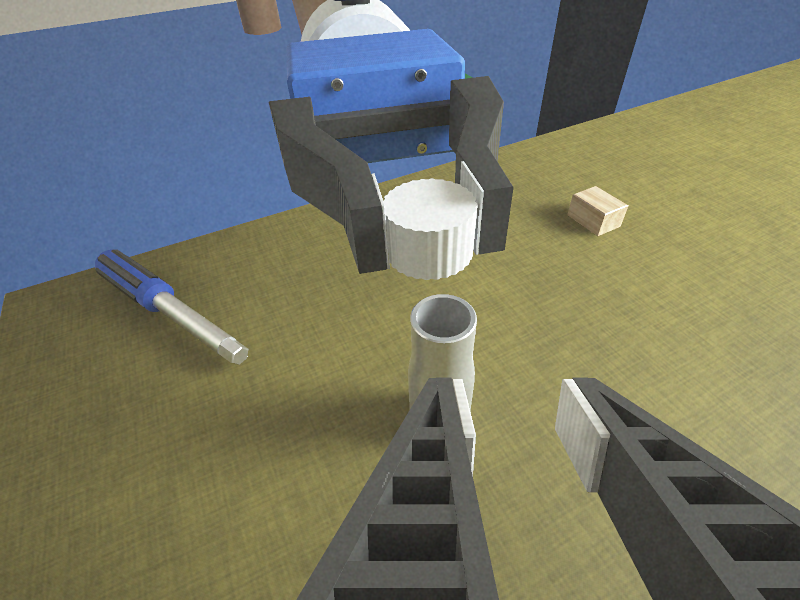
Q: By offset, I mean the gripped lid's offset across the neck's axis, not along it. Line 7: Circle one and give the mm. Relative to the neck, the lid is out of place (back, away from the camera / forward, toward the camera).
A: Back, away from the camera, 10.3 mm
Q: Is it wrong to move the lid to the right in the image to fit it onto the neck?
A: No
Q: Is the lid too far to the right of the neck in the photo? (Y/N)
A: N
